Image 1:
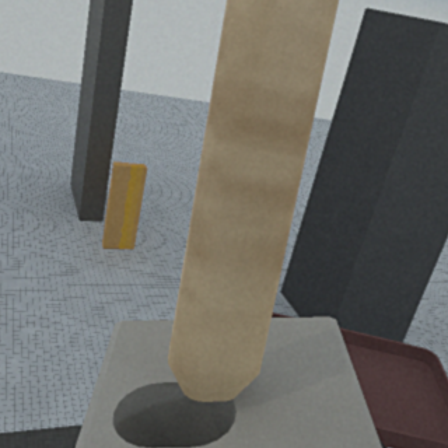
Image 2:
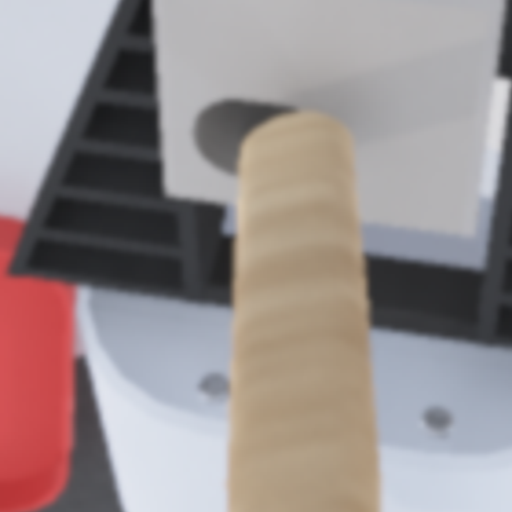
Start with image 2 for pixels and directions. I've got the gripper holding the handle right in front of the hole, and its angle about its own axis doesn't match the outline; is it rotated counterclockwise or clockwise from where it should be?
It's rotated 16° counterclockwise from where it should be.
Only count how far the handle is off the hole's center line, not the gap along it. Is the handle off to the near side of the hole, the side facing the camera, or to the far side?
near
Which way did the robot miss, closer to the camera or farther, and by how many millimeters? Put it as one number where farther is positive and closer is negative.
-3.9 mm
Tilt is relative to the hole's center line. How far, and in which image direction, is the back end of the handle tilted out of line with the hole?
9° to the right
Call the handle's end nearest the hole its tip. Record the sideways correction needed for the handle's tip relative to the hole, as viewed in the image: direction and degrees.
Right, 9°
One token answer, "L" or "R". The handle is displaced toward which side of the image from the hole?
R
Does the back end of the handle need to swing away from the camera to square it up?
Yes
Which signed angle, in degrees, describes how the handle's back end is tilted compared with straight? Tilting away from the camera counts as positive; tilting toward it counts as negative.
-11°
